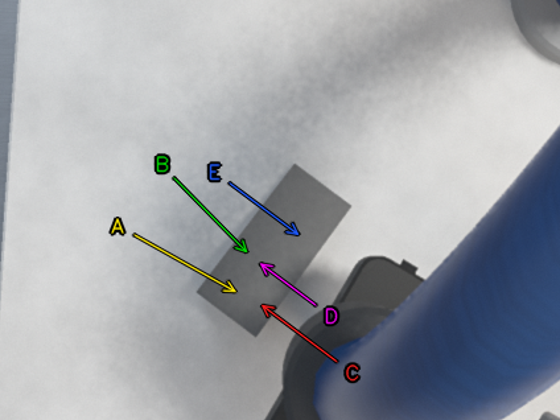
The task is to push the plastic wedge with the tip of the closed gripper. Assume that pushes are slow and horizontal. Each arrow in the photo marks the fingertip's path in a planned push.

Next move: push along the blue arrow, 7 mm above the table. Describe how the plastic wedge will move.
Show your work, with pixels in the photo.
The push goes from (229, 183) to (297, 234).
In the photo, it goes mostly right.
The center of mass is at (262, 265).
The push's line passes above the center of mass.
Pushing right, above the center of mass, turns it clockwise.
Answer: It slides, and turns clockwise by about 35° (seen from above).
